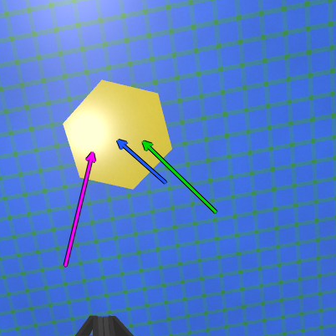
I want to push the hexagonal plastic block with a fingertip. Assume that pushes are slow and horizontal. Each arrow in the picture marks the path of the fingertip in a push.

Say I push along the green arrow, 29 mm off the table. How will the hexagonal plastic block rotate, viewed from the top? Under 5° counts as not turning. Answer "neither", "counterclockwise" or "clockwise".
counterclockwise
